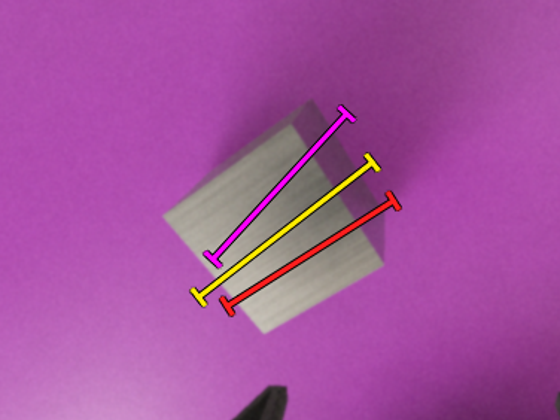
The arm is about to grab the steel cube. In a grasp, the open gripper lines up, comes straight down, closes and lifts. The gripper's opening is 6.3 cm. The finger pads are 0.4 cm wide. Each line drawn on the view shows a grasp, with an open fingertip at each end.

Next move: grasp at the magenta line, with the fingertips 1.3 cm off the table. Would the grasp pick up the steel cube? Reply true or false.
true
